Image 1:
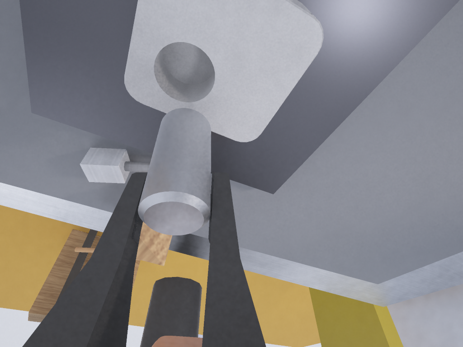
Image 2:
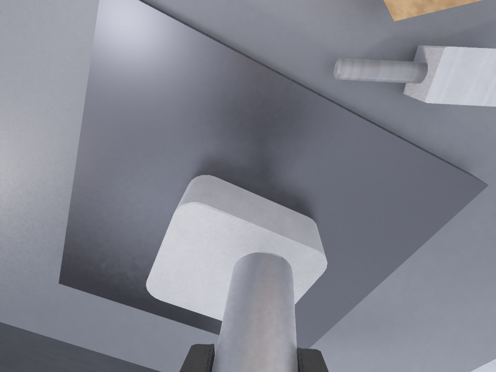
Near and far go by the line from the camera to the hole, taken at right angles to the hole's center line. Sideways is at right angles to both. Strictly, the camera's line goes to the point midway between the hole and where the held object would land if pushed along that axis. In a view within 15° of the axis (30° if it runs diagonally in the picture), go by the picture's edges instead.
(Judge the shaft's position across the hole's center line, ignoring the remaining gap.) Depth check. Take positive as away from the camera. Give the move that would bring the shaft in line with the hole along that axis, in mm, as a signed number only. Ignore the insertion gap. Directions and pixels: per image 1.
-15.5
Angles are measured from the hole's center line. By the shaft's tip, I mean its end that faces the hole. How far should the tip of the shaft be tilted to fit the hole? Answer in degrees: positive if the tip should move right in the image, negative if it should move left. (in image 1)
+3°
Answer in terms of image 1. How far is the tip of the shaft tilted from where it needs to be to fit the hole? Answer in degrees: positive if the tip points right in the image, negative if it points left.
-3°
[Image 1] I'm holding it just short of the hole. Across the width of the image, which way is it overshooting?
To the right.
